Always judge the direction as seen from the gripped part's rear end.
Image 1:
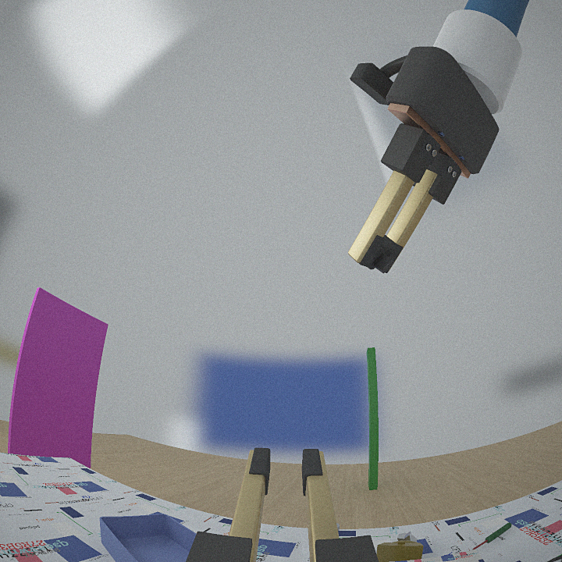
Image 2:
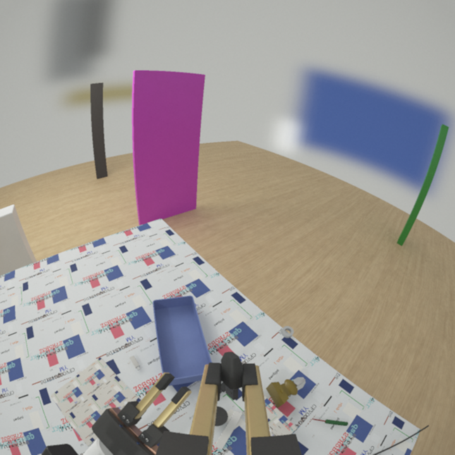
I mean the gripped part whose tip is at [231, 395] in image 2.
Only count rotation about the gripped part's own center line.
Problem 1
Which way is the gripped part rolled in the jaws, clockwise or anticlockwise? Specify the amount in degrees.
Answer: Anticlockwise, 30°
